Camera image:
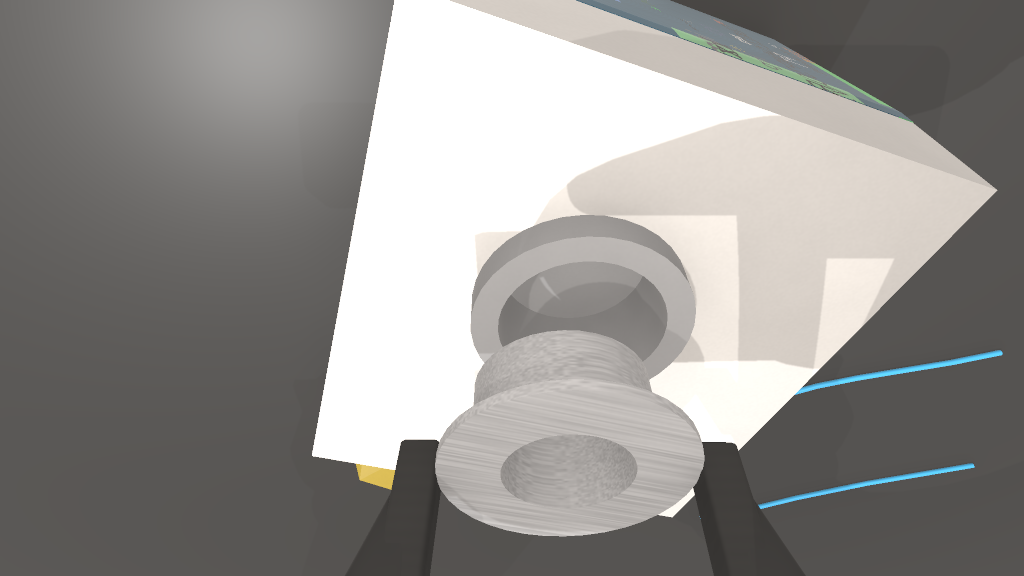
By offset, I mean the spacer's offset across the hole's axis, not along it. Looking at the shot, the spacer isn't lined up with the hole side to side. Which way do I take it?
Right

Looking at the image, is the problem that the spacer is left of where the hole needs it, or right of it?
It's left of it.

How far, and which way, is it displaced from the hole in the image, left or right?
5.5 mm left

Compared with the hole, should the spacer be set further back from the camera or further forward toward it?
Further forward

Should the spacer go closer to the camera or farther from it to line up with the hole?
Closer

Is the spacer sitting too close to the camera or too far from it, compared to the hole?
Too far
